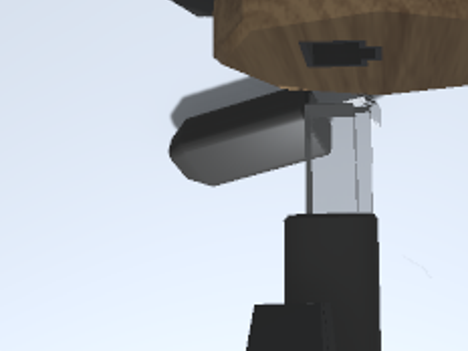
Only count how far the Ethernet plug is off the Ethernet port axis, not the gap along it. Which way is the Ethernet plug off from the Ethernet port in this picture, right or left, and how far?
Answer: Left, 1 mm
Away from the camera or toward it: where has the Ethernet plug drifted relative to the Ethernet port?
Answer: Toward it
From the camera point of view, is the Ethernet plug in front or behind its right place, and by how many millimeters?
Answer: In front, 3 mm
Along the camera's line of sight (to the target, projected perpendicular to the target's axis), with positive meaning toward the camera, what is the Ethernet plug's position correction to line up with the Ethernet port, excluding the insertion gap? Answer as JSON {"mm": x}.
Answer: {"mm": -3}
